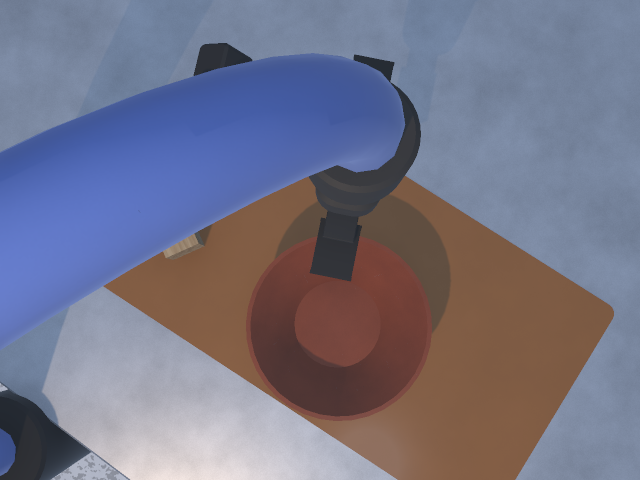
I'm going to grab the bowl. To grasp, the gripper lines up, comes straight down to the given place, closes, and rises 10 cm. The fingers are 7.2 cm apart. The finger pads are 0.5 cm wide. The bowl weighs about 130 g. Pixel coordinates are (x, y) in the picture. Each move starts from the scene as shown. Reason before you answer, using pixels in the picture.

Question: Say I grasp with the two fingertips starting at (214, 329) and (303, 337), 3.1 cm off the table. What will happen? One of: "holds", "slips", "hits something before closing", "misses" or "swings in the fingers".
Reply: Way in: clear.
The fingers overlap it by 1.8 cm from their tips.
Width at the pads: 1.8 cm
Once gripped, the pads press on it about 25° from head-on.
Weight: about 130 g
Center of mass: (338, 324), 6.5 cm horizontally from the middle of where it's gripped
That's more twist than the pads can resist.
Answer: swings in the fingers

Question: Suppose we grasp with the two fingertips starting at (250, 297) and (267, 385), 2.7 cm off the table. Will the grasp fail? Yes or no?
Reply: Way in: a finger hits the bowl at (251, 296).
Answer: Yes
